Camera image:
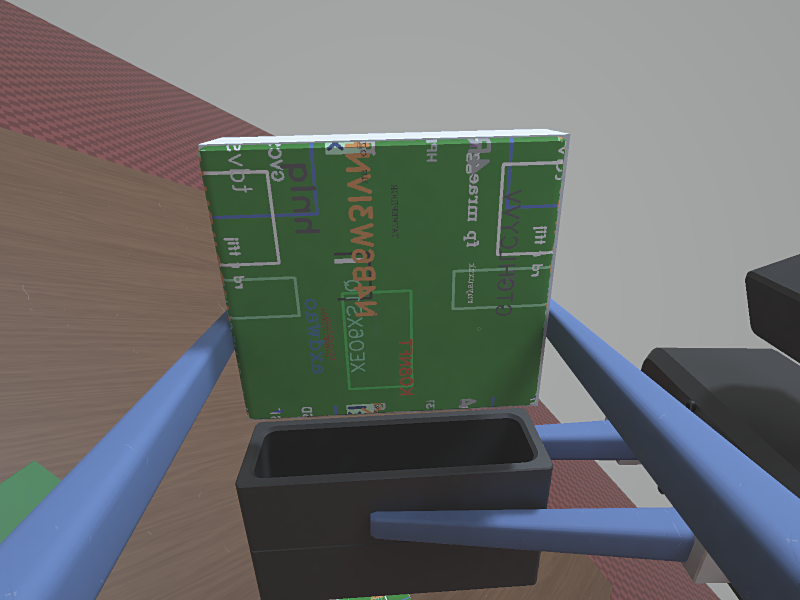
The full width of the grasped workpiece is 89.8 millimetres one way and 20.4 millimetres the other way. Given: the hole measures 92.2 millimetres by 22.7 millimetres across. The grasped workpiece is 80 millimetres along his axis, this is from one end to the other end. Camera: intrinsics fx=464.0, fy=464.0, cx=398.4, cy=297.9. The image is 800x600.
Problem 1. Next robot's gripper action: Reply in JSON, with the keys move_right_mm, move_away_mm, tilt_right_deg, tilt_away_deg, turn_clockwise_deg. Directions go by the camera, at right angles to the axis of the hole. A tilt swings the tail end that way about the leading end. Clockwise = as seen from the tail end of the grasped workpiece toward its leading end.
{"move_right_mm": 0.0, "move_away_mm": 0.0, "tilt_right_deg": 0, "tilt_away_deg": 0, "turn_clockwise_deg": 0}
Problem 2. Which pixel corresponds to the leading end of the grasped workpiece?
[392, 395]
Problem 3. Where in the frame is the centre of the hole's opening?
[394, 442]
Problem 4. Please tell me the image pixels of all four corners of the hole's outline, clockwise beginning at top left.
[265, 428], [517, 414], [537, 458], [250, 475]
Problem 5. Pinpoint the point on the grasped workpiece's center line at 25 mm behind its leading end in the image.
[390, 327]
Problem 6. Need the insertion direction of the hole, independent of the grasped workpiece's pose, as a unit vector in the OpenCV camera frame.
[0.02, 0.91, 0.40]
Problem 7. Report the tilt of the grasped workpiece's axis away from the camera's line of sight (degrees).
54
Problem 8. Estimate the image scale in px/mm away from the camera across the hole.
2.0
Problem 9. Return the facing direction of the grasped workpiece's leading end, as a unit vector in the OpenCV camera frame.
[0.02, 0.91, 0.40]
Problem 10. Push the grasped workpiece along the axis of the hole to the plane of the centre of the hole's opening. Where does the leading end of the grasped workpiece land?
[394, 442]
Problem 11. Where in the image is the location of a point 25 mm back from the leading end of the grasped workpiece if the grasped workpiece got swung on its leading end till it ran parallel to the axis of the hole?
[390, 327]
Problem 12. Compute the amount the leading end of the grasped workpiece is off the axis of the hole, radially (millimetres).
0.0
